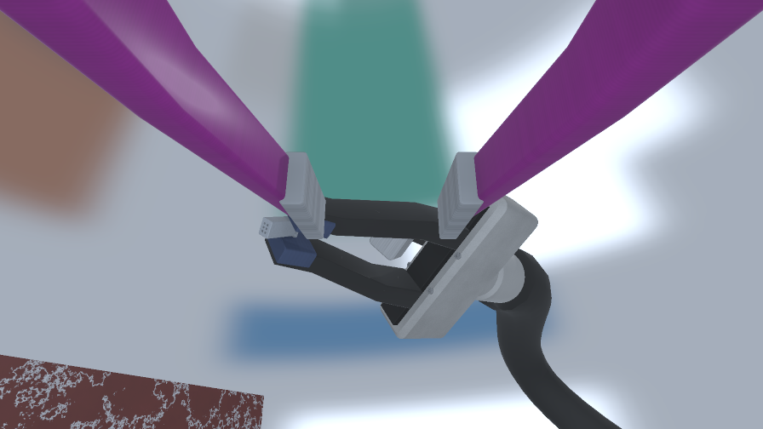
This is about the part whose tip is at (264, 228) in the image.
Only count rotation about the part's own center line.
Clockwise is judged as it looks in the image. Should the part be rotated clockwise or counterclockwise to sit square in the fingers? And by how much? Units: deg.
Clockwise, 13.9°
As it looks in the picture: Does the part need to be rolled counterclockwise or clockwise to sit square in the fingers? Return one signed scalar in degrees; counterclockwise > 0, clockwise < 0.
-13.9
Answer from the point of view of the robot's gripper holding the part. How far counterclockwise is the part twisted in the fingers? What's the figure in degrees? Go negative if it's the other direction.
-13.9
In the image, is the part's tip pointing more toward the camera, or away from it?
Toward
